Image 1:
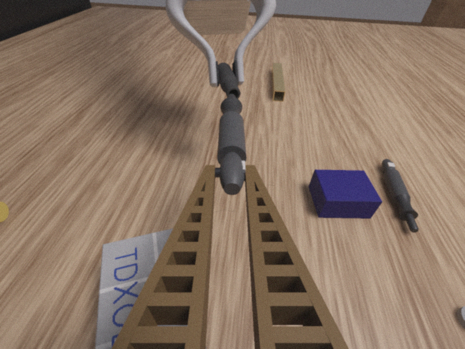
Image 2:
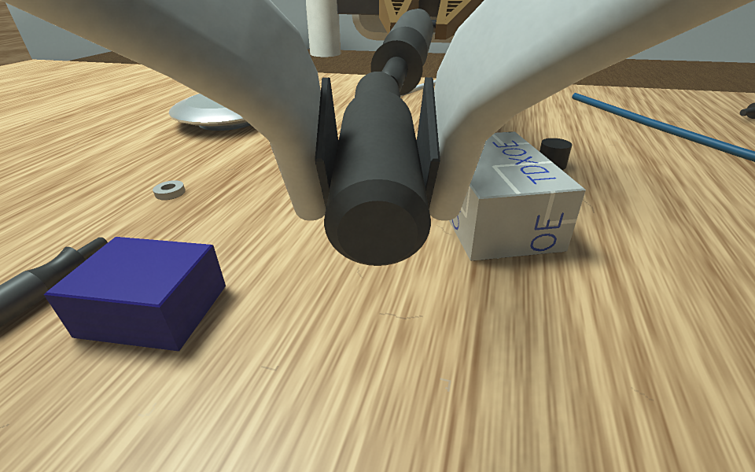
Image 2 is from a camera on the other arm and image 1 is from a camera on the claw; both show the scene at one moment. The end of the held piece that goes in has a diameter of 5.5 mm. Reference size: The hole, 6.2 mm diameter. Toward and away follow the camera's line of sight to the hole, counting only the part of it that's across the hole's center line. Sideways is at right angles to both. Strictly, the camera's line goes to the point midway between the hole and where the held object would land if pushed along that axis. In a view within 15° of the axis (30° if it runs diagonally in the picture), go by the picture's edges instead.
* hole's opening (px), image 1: (233, 94)
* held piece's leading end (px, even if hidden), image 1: (231, 97)
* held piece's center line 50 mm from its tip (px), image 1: (231, 143)
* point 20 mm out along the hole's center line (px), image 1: (239, 108)
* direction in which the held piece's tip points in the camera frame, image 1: [0.00, -0.66, 0.75]
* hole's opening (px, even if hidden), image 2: (377, 94)
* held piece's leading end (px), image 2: (388, 86)
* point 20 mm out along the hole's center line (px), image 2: (377, 66)
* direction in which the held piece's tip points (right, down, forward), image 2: [-0.16, 0.60, -0.79]
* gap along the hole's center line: 4.7 mm
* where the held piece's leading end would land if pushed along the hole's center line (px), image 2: (388, 93)
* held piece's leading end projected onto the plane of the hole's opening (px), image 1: (230, 94)
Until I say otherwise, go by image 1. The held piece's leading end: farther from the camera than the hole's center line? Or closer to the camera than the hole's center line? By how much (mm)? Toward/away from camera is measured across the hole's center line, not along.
closer, 1.0 mm
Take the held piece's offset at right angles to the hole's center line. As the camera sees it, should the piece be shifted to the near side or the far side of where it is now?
the far side
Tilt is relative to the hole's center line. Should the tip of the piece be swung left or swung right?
It should be swung left.
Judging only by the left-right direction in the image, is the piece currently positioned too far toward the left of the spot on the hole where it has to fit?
Yes
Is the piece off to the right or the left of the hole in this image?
The left
